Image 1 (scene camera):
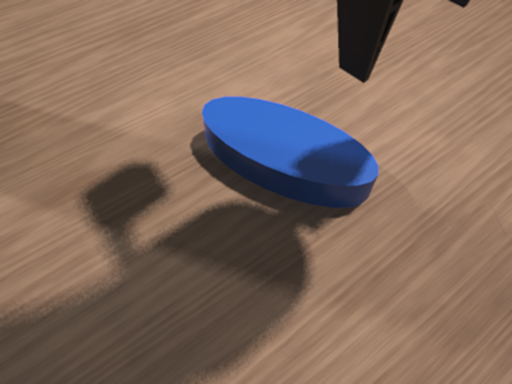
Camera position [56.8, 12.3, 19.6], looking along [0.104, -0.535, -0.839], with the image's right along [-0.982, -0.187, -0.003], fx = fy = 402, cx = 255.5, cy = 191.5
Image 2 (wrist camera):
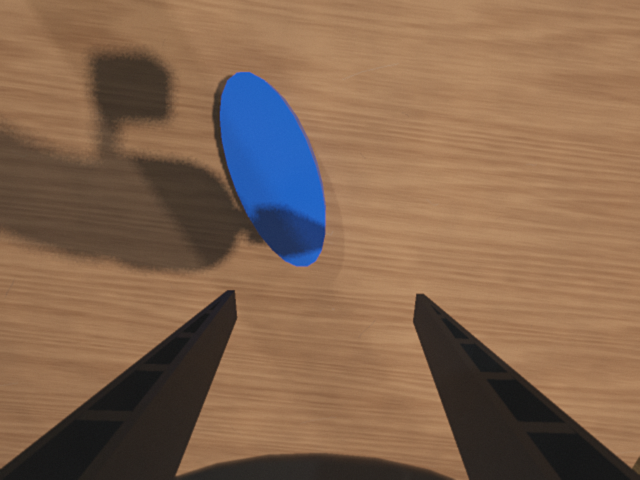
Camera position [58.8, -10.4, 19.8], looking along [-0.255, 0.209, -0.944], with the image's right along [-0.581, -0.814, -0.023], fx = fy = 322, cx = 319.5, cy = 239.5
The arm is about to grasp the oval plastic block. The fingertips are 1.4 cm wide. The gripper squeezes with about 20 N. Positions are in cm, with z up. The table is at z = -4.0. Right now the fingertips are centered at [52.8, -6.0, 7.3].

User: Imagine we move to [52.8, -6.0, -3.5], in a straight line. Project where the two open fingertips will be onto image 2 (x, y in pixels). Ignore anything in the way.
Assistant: [274, 230] and [378, 232]

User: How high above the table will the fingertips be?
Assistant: 0.5 cm

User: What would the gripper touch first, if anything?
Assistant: The oval plastic block

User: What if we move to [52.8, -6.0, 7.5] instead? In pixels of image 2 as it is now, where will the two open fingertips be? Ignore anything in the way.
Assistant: [235, 306] and [415, 309]

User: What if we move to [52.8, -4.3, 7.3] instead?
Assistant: [208, 322] and [382, 326]

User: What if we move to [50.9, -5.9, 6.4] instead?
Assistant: [265, 322] and [427, 325]

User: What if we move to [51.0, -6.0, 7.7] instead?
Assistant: [260, 337] and [437, 341]

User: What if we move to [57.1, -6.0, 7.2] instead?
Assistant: [170, 228] and [361, 231]

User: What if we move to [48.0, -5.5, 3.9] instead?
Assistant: [298, 337] and [433, 340]

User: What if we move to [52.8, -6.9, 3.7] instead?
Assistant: [265, 262] and [411, 264]
